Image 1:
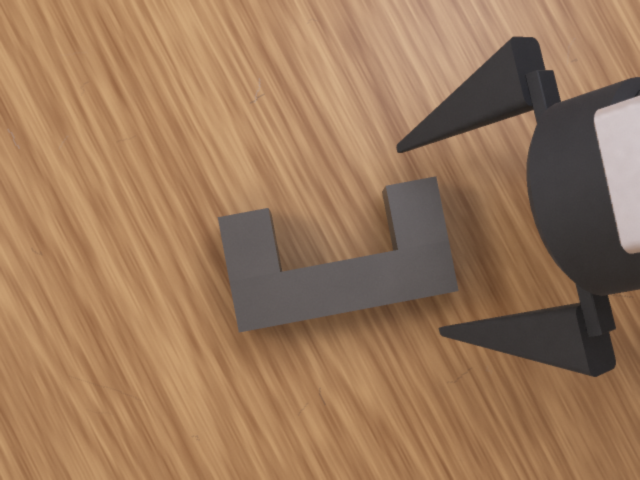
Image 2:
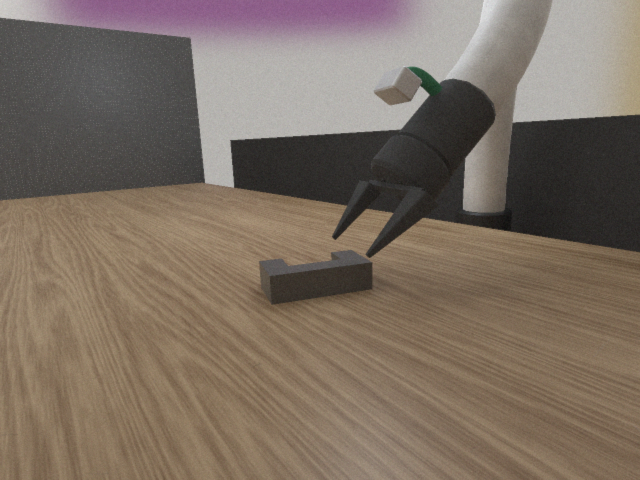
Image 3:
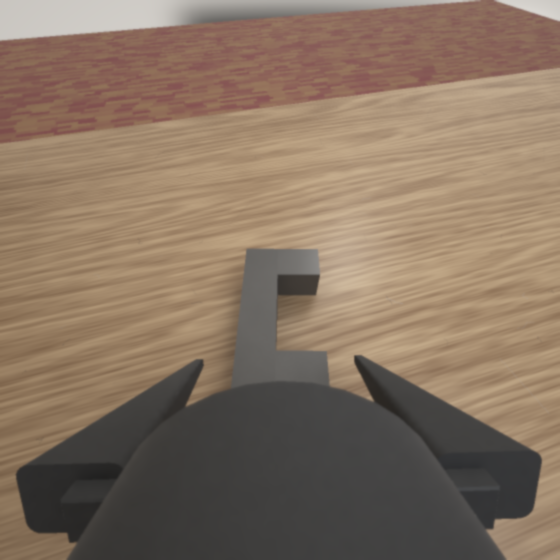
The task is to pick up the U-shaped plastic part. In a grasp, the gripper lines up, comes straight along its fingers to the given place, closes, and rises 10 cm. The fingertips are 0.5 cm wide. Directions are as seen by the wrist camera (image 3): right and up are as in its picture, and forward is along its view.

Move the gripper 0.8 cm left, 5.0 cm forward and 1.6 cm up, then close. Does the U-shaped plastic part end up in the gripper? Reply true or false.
true

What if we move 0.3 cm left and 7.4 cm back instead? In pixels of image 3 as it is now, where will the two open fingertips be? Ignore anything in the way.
[111, 450] and [421, 441]

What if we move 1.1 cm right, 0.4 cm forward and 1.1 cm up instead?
[226, 340] and [372, 337]

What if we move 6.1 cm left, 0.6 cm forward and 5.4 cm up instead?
[96, 260] and [240, 256]
